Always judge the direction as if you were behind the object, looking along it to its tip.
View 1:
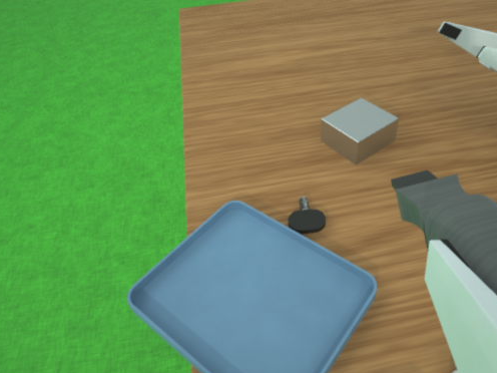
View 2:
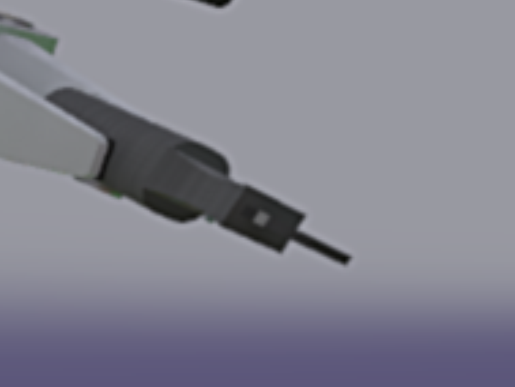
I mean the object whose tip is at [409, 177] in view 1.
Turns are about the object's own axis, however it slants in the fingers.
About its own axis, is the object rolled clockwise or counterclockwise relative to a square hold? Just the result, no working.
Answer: counterclockwise

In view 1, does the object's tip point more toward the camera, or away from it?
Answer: away
